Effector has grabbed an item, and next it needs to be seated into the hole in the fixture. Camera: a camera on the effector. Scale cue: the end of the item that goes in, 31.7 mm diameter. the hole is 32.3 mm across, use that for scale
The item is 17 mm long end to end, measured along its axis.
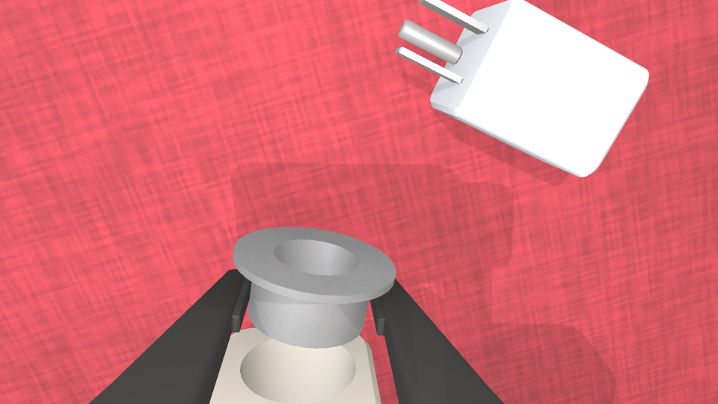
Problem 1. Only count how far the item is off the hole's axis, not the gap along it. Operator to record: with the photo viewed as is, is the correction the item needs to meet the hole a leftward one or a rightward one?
Leftward
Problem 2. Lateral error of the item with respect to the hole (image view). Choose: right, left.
Right
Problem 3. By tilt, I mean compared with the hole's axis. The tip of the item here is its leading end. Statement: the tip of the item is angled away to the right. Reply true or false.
false
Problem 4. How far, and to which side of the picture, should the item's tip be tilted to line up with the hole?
6.5° to the right
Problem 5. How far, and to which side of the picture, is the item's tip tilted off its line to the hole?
6.5° to the left
